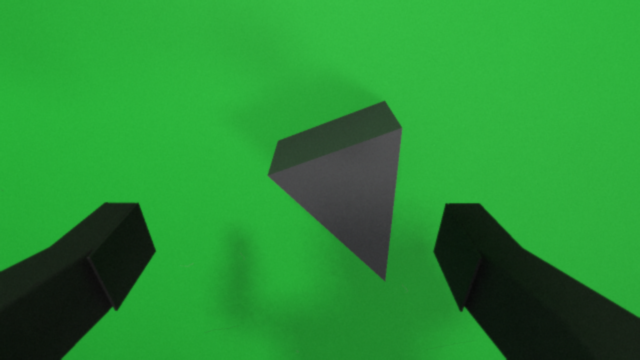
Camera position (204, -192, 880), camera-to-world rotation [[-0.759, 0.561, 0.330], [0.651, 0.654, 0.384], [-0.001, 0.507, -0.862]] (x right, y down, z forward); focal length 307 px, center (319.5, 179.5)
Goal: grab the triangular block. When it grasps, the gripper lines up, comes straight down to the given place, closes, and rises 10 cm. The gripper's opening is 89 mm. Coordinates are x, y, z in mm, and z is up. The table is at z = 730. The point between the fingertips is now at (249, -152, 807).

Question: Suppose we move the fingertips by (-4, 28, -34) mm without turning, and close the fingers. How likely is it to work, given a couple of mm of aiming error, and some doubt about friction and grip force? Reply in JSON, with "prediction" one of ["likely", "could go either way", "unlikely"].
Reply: {"prediction": "unlikely"}
